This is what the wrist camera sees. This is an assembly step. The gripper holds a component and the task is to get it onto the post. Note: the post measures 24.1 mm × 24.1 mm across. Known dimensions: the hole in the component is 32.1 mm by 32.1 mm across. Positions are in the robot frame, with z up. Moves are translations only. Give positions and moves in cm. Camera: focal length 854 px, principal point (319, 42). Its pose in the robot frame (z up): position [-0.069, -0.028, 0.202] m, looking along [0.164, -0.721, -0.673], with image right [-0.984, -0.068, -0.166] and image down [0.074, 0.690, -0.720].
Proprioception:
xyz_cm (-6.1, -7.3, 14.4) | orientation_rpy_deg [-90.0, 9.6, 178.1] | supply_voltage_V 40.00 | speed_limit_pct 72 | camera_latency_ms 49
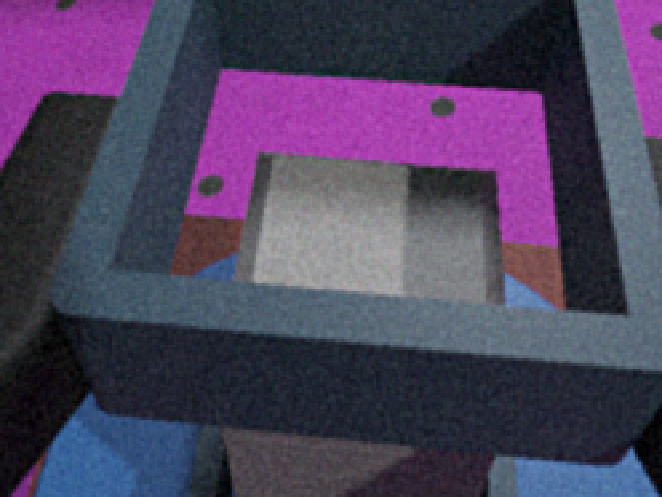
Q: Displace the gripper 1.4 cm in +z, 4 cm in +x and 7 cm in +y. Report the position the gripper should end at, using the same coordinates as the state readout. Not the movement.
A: (-2.1, -0.3, 15.8)
